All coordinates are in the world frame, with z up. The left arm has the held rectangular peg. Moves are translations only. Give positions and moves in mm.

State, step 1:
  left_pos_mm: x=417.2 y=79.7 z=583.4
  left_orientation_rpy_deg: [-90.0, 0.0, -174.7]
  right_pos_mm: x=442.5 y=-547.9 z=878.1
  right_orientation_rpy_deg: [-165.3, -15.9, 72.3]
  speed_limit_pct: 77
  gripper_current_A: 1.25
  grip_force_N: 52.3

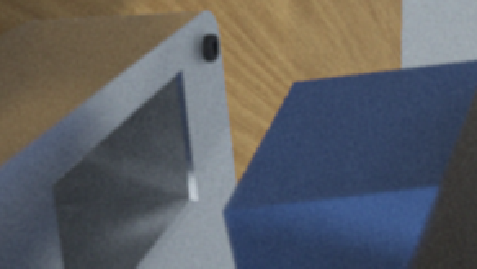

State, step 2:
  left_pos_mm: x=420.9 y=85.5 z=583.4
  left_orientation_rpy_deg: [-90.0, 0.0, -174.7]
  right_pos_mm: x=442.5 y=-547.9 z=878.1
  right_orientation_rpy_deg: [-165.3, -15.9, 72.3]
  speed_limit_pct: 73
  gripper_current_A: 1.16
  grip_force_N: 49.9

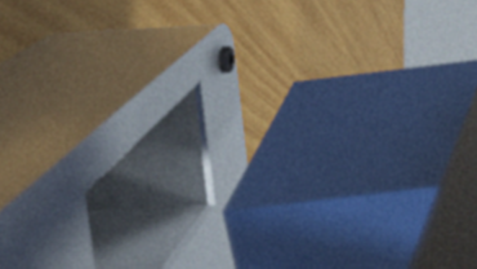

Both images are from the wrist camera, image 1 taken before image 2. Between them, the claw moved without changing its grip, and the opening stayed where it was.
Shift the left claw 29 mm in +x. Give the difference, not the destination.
x=29.0 y=0.0 z=0.0

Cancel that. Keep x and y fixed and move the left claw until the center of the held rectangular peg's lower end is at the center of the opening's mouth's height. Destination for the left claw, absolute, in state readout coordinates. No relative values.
x=420.9 y=85.5 z=568.7
